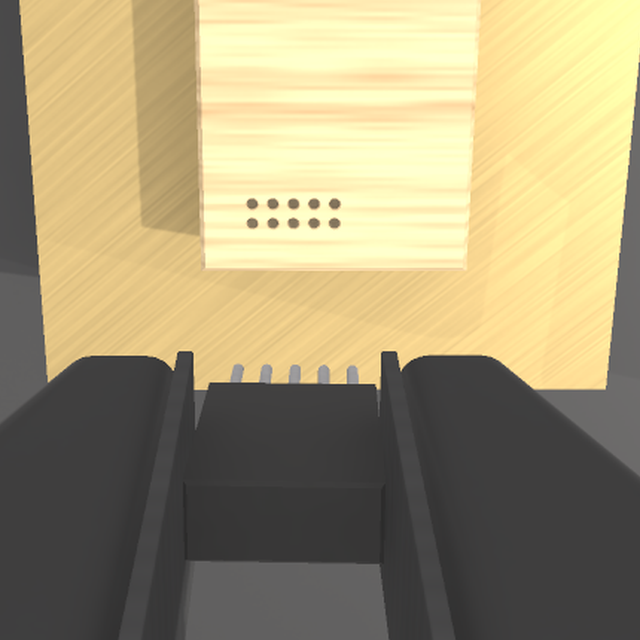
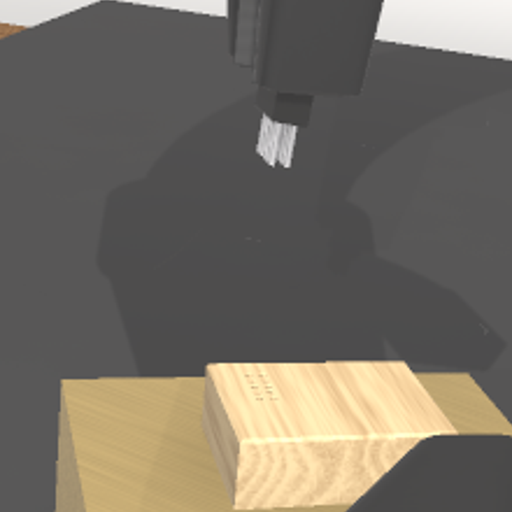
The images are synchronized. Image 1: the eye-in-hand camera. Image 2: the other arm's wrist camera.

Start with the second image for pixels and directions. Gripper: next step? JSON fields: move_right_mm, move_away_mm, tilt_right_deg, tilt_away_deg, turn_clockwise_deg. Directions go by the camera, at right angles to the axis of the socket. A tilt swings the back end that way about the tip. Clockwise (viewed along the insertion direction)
{"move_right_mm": 1.6, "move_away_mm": 0.4, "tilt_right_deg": -5, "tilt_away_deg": -3, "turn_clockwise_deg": 0}

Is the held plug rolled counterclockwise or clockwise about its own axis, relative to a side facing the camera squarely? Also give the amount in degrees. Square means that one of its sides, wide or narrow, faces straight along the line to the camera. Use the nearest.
Counterclockwise, 14°
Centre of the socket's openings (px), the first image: [293, 214]
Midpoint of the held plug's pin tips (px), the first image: [295, 383]
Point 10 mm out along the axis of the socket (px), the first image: [293, 241]
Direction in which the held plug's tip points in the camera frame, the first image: [0.02, -0.23, 0.97]
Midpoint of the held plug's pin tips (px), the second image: [272, 159]
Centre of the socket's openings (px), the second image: [260, 386]
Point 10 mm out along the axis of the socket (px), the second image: [265, 335]
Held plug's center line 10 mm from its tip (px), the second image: [283, 102]
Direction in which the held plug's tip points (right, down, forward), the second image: [-0.23, 0.95, 0.22]
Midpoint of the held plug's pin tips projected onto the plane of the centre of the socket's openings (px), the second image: [251, 386]
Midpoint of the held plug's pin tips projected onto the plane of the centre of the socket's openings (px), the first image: [293, 226]
